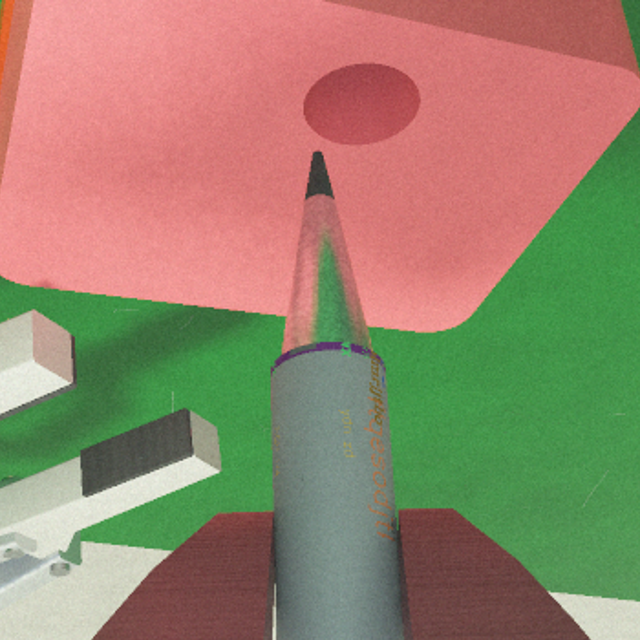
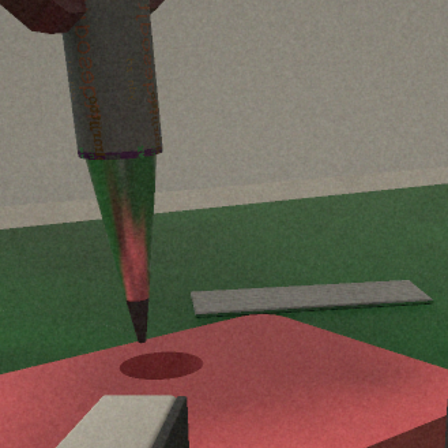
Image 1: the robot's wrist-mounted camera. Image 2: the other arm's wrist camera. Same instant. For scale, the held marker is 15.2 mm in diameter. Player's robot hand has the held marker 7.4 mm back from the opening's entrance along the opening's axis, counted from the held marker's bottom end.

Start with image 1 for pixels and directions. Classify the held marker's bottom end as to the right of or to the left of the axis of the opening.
left

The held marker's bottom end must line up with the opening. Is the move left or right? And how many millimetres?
right, 7.3 mm

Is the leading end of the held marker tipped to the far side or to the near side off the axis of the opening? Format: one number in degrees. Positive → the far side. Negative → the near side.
0

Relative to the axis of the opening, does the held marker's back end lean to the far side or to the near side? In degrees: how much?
0 degrees

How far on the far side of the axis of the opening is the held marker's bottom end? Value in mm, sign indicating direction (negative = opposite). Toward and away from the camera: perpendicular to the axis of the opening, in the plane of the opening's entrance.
0.8

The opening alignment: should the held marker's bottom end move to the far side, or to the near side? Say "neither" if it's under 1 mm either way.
neither

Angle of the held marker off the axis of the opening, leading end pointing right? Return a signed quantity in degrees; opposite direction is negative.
3

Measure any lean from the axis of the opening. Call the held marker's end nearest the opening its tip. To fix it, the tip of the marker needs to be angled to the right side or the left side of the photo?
It needs to be angled to the left side.

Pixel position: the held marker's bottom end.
(317, 154)

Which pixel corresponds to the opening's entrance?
(361, 105)

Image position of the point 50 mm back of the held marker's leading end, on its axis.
(332, 464)

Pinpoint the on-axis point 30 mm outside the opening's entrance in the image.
(383, 274)

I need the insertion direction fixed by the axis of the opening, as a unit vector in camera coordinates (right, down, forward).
[-0.10, -0.89, 0.44]

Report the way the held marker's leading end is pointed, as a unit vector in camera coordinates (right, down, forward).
[-0.06, -0.89, 0.45]

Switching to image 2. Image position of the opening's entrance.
(161, 365)

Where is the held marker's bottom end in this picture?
(142, 341)

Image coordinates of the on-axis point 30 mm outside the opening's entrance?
(151, 221)

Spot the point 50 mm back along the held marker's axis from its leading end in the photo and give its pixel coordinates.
(112, 74)

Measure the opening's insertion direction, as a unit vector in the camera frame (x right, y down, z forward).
[0.01, 0.94, 0.35]

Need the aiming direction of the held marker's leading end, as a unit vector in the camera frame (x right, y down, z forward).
[0.03, 0.92, 0.38]

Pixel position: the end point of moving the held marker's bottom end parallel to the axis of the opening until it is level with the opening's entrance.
(144, 376)

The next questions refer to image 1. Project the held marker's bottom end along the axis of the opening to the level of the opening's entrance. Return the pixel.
(313, 115)

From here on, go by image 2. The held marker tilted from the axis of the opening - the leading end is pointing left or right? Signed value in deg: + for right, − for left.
2

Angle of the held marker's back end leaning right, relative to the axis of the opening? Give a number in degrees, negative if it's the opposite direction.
-2
